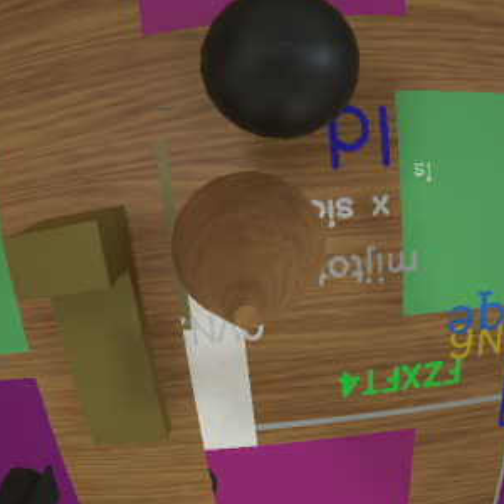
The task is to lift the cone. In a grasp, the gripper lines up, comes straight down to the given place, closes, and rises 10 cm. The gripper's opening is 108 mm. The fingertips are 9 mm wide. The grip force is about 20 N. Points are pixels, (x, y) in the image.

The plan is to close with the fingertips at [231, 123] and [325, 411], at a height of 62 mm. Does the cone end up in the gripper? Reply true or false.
false
